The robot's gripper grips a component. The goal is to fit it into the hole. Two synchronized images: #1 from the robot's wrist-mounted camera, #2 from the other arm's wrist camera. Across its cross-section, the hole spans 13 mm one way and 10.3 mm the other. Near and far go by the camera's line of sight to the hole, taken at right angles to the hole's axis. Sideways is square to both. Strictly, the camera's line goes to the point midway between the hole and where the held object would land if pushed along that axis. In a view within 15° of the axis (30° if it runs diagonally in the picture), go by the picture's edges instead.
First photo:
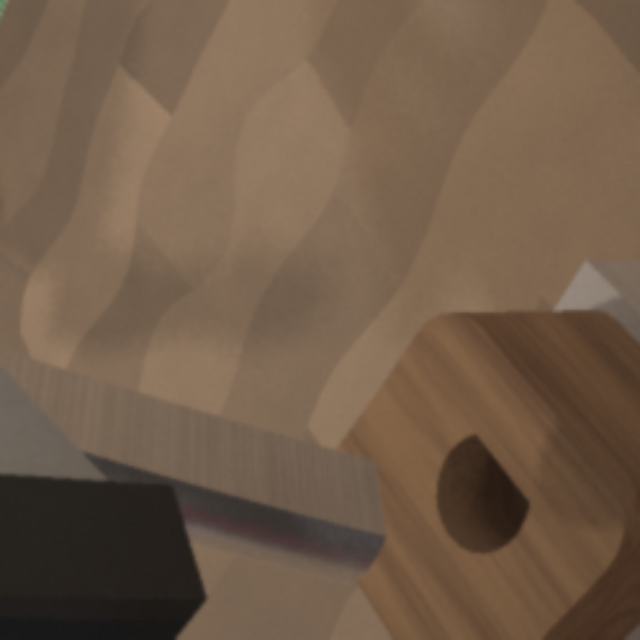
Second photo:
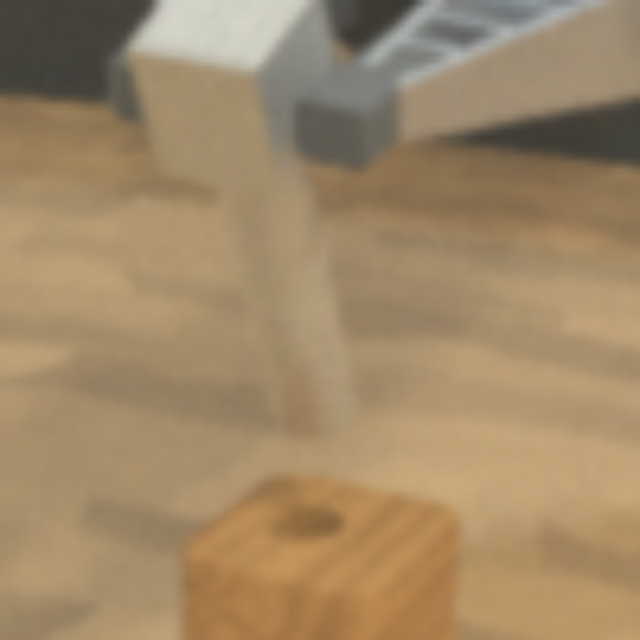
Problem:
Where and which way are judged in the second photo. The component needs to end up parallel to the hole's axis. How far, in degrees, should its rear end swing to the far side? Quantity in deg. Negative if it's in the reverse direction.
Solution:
+27
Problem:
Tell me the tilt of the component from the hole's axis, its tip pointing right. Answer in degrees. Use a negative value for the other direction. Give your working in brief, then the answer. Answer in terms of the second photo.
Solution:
Tip at (312, 407)
50 mm back along its center line: (254, 150)
If it were straight, that would be at (320, 69)
The difference has a component of 61.9 px left
At about 7.67 px/mm, that's 61.9 / 7.67 = 8.1 mm
Its rear end leans asin(8.1 / 50) = 9° that way, so its tip points right
Final answer: +9
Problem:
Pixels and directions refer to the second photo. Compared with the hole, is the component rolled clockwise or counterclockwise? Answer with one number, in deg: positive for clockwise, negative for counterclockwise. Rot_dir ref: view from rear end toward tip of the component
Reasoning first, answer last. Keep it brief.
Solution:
Across its tip, its midline runs from (283, 399) to (342, 416)
Matched to the hole, that would run from (283, 400) to (342, 415)
So it's rolled about 2° clockwise
Final answer: +2
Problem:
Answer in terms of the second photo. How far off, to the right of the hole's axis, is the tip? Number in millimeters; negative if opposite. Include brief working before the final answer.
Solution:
Tip at (312, 407), hole at (303, 522)
Gap along the axis ≈ 18.5 mm
Pushed straight in, it lands at (310, 523)
Its miss has a component of 7.3 px right
Scale that way ≈ 6.73 px/mm
Offset = 7.3 / 6.73 = 1.1 mm
Final answer: +1.1
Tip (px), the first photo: (362, 521)
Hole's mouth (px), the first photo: (482, 493)
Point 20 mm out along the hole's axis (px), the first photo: (358, 514)
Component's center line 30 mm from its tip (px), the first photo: (75, 439)
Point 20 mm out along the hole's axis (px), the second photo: (305, 396)
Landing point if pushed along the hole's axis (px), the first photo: (476, 501)
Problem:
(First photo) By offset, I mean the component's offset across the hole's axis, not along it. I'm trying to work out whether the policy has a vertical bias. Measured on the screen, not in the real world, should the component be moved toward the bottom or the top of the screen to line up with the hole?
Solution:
Top
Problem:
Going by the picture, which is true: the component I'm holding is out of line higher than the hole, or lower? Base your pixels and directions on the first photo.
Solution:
lower
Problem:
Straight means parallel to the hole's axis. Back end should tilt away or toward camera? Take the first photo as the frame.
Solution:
toward
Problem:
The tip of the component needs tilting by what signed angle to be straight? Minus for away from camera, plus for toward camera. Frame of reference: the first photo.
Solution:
-20°
